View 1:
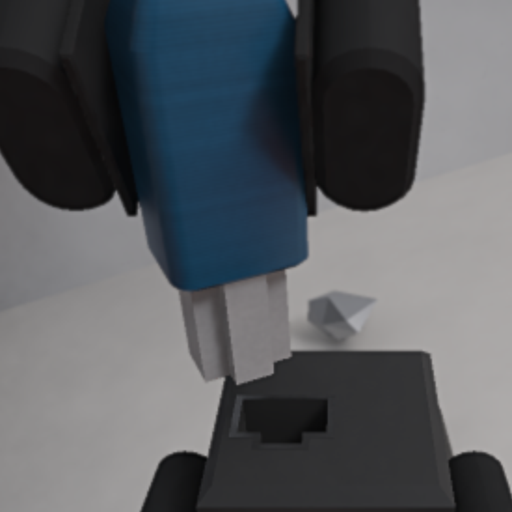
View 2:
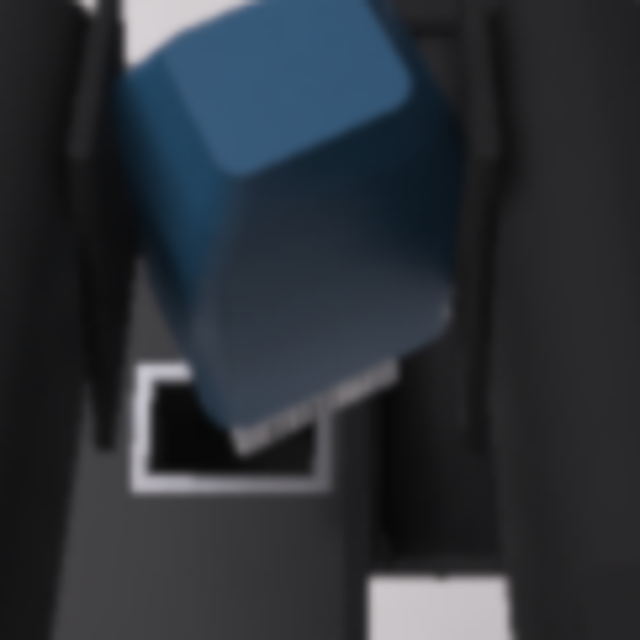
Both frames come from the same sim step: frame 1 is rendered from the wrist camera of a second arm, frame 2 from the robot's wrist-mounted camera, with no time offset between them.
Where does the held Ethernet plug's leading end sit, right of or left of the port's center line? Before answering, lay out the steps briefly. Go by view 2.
Tip at (299, 375), port at (232, 427)
Gap along the axis ≈ 10.5 mm
Pushed straight in, it lands at (301, 419)
Its miss has a component of 69.4 px right
Scale that way ≈ 13.68 px/mm
Offset = 69.4 / 13.68 = 5.1 mm
Answer: right
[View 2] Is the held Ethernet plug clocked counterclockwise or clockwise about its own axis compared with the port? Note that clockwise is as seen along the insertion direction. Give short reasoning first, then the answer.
Across its tip, its midline runs from (222, 412) to (374, 339)
Matched to the port, that would run from (215, 375) to (383, 375)
So it's rolled about 27° counterclockwise
Answer: counterclockwise
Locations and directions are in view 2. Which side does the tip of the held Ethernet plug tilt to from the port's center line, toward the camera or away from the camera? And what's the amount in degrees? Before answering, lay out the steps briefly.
If it were straight, the held Ethernet plug would be seen about 17° from end-on
It's seen about 19° from end-on
Its tail end leans 19 - 17 = 2° away from the camera, so its tip points toward the camera
Answer: toward, 2°
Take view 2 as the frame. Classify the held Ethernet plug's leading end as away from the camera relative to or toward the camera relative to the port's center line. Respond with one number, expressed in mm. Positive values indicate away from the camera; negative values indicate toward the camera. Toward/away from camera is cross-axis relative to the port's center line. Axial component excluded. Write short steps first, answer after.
View 2: tip at (299, 375), port at (232, 427)
View 1: tip at (240, 356), port at (283, 415)
Let g be the gap along the axis, d the offset away from view 2's camera, and s the offset to the right in view 2
s ≈ 5.1 mm
In view 2 it looks 2.7 mm out along the axis: 0.28 g + 0.96 d - 0.06 s = 2.7
In view 1 it looks 8.1 mm out along the axis: 0.77 g - 0.64 d = 8.1
Solving: g = 10.6 mm, d = 0.1 mm
Answer: 0.1
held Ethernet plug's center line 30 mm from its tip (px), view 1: (212, 123)
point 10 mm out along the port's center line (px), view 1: (279, 357)
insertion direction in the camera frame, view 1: [0.00, 0.78, 0.62]
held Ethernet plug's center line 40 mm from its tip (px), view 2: (288, 114)
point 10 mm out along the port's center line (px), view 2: (226, 386)
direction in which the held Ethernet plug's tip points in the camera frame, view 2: [0.00, 0.55, 0.83]
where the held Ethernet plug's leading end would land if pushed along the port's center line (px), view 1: (247, 418)
